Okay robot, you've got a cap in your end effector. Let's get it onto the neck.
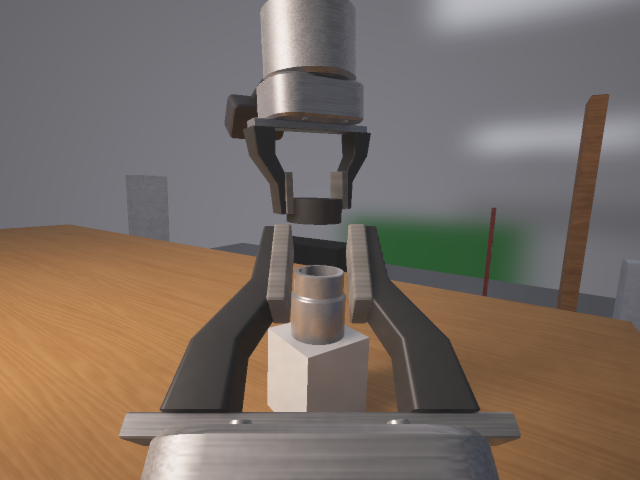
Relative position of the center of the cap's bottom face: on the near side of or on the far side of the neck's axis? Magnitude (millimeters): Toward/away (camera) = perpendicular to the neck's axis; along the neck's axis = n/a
Hard to tell from this view: probably between 3.0 mm to the near side and 11.0 mm to the far side. A closer look or another angle would help.

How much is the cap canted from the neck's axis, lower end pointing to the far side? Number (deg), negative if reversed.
0

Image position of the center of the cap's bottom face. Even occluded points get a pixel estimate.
(313, 221)

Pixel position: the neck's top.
(319, 270)

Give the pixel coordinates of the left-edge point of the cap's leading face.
(286, 221)

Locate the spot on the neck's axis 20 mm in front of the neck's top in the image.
(320, 246)

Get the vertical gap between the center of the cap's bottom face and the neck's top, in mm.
39.2 mm

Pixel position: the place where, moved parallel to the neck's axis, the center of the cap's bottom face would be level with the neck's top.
(312, 268)
